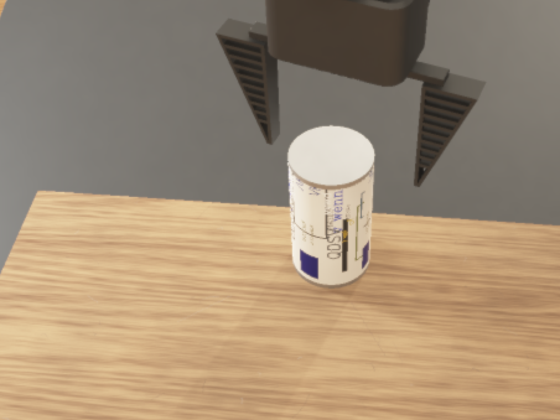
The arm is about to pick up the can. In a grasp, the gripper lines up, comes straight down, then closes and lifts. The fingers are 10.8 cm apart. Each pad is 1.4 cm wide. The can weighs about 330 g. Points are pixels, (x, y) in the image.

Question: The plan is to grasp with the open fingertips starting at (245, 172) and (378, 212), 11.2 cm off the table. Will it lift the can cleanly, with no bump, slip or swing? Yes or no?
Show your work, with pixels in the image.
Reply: Way in: clear.
The fingers overlap it by 1.0 cm from their tips.
They meet a corner or a slope.
That's too steep for friction to hold.
Answer: No
